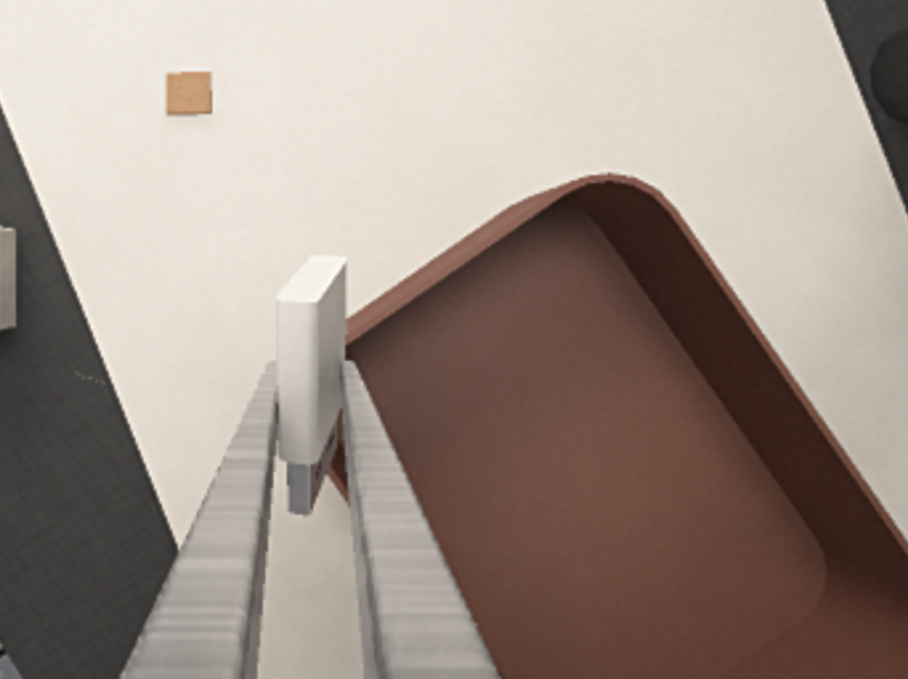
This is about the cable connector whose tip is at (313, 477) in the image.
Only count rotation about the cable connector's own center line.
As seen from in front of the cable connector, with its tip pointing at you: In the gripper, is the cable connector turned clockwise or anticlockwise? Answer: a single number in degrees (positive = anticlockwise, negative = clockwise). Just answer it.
+14
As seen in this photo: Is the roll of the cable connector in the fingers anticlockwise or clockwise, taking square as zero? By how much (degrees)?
14° clockwise
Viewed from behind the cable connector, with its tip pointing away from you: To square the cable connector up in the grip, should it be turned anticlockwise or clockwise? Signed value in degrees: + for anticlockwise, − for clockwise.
+14
